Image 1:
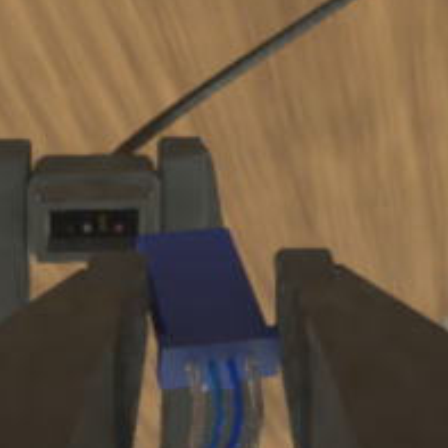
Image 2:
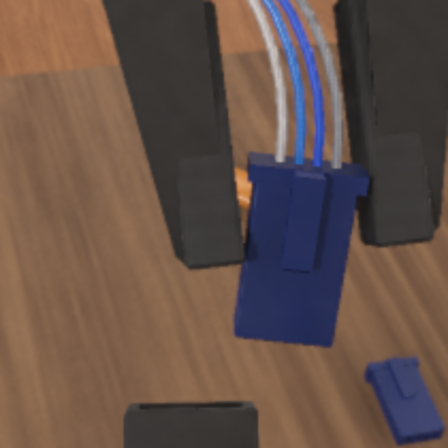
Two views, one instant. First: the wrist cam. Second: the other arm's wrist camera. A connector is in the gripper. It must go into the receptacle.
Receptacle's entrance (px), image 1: [94, 230]
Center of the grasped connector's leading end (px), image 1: [182, 245]
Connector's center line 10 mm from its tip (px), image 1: [200, 299]
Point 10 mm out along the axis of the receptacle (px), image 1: [94, 249]
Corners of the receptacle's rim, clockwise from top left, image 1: [46, 210], [142, 208], [142, 250], [46, 253]
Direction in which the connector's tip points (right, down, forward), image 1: [-0.23, -0.35, 0.91]
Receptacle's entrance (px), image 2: [191, 405]
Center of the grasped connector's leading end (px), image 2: [281, 335]
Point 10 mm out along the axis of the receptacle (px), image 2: [189, 314]
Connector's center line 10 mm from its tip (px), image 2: [294, 251]
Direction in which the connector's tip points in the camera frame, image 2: [-0.12, 0.95, 0.30]
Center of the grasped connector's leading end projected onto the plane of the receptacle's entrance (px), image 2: [283, 403]
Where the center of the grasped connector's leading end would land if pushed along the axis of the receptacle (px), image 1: [177, 231]
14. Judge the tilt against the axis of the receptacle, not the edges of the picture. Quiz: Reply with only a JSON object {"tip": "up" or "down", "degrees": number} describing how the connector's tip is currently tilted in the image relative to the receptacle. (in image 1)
{"tip": "up", "degrees": 23}
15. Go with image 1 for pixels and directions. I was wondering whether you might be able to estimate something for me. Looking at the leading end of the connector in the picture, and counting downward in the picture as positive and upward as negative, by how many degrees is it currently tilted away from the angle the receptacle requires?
-23°
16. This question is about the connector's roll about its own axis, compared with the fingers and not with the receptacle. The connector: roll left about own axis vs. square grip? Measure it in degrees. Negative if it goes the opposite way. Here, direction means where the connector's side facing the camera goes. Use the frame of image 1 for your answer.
-5
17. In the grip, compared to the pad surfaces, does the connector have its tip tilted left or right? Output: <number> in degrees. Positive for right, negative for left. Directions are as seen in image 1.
-12
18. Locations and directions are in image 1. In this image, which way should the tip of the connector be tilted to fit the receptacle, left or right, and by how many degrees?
Right, 7 degrees
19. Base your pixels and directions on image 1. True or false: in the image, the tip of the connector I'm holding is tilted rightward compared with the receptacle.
False
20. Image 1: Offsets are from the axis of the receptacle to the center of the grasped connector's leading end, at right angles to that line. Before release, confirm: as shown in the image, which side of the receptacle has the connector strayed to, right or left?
Right
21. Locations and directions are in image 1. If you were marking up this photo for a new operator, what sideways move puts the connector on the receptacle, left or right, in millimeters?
Left, 10 mm
